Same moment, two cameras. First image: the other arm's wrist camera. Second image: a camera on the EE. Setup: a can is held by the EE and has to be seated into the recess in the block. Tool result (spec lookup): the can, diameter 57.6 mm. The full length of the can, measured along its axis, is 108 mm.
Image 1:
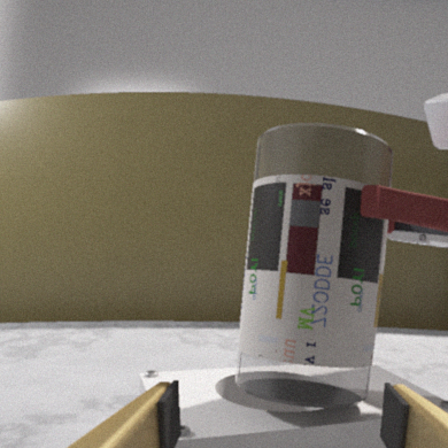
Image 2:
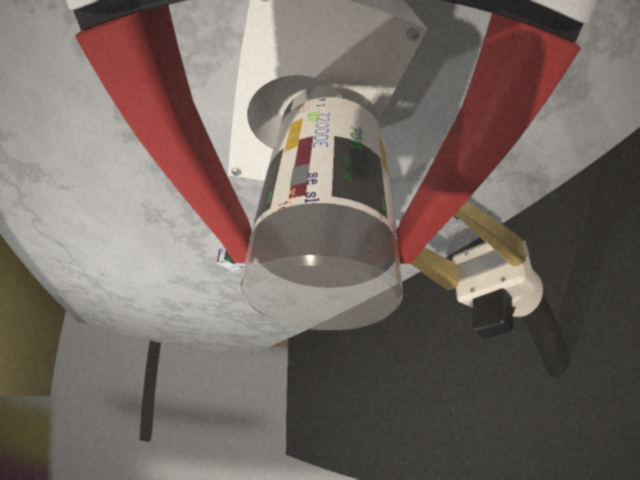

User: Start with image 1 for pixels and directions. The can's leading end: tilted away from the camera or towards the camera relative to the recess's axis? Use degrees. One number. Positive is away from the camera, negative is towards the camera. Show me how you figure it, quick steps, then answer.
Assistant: If it were straight, the can would be seen about 72° from end-on
It's seen about 78° from end-on
Its tail end leans 78 - 72 = 6° away from the camera, so its leading end points towards the camera
Answer: -6
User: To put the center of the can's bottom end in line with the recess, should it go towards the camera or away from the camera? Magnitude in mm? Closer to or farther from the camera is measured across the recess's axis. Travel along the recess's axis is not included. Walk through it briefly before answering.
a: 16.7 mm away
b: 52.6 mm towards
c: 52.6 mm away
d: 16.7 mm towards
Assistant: Image 1: leading end at (301, 391), recess at (277, 388)
Image 2: leading end at (331, 127), recess at (297, 118)
Let g be the gap along the axis, d the offset away from image 1's camera, and s the offset to the right in image 1
s ≈ 10.6 mm
In image 1 it looks -0.4 mm out along the axis: 0.95 g + 0.31 d - 0.01 s = -0.4
In image 2 it looks 19.8 mm across the axis (right is positive): -0.83 d + 0.56 s = 19.8
Solving: g = 5.1 mm, d = -16.7 mm
Answer: a
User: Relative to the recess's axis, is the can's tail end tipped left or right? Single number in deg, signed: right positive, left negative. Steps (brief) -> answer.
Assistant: Leading end at (301, 391)
50 mm back along its center line: (313, 275)
If it were straight, that would be at (310, 275)
The difference has a component of 4.0 px right
At about 2.41 px/mm, that's 4.0 / 2.41 = 1.7 mm
Its tail end leans asin(1.7 / 50) = 2° that way, so its leading end points left
Answer: 2
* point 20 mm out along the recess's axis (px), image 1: (280, 347)
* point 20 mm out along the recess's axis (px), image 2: (295, 140)
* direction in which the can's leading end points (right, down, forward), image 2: [0.06, -0.81, 0.59]
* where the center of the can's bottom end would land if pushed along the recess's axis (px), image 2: (331, 122)
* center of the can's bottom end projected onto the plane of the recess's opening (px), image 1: (300, 402)
